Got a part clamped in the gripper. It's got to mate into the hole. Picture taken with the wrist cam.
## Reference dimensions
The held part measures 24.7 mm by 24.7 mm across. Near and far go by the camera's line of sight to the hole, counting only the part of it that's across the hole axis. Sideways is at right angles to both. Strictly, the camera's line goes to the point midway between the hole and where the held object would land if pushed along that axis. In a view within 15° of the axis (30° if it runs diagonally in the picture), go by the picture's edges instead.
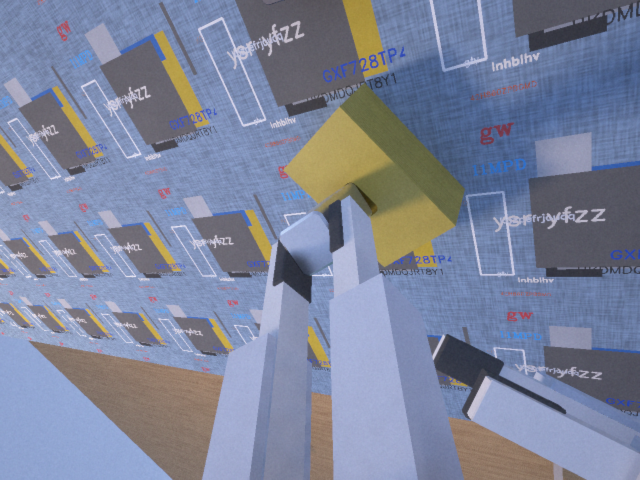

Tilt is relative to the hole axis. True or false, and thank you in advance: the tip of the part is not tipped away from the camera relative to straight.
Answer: False
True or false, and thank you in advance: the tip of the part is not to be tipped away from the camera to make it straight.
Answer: True
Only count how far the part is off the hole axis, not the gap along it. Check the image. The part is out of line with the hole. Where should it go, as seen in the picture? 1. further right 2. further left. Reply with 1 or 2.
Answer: 1
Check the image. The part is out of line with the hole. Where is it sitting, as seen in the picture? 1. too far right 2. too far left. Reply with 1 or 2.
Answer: 2
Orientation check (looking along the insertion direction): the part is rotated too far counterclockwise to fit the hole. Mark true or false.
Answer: False
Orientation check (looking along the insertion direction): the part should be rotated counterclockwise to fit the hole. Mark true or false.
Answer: True
